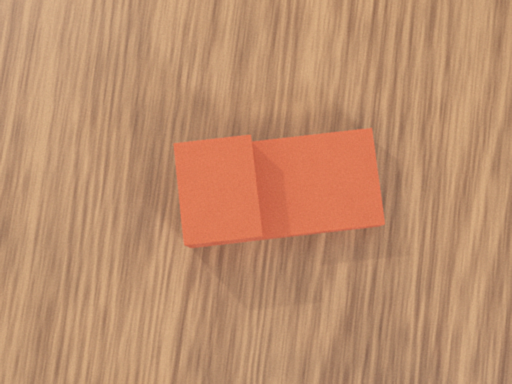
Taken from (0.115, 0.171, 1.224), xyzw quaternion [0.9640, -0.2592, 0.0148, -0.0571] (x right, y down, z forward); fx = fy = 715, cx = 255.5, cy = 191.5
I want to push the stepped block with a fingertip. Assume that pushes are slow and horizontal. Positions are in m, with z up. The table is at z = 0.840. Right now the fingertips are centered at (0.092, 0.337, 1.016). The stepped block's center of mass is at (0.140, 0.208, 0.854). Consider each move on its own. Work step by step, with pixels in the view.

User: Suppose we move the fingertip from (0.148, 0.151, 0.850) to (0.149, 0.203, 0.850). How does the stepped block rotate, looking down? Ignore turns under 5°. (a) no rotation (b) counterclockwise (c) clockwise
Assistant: Center of mass: (263, 189)
Path: (331, 277) to (281, 191)
Looking along the push, its line passes 0.008 m right of the center of mass.
Pushing on the right turns it counterclockwise.
Answer: b

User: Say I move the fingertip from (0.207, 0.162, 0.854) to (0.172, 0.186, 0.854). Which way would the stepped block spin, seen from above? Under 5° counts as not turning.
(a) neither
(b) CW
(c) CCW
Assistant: Center of mass: (263, 189)
Path: (419, 201) to (336, 194)
The line of the push goes through the center of mass.
That leaves almost no lever to turn it.
Answer: a

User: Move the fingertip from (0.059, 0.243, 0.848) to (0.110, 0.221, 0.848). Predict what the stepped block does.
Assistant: Center of mass: (263, 189)
Path: (96, 210) to (201, 198)
The line of the push goes through the center of mass.
That leaves almost no lever to turn it.
Answer: It slides along with almost no turn.
